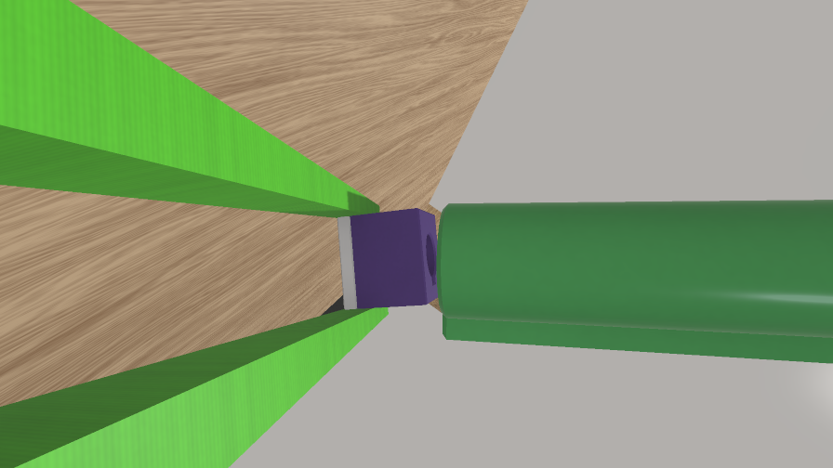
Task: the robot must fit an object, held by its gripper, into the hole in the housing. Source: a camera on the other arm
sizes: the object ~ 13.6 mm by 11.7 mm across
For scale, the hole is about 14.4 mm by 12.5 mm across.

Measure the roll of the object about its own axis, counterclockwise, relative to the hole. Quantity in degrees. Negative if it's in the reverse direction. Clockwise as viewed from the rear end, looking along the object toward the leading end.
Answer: 0

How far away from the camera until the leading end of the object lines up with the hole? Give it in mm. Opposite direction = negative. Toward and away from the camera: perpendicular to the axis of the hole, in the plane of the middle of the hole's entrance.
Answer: 72.6

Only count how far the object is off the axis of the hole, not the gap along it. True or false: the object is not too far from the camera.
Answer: True
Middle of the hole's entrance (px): (431, 255)
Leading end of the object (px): (444, 260)
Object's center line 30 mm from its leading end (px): (787, 267)
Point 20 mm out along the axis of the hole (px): (501, 249)
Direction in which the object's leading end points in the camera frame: [-0.98, -0.01, 0.21]
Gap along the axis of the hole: 16.8 mm
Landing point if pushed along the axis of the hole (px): (298, 272)
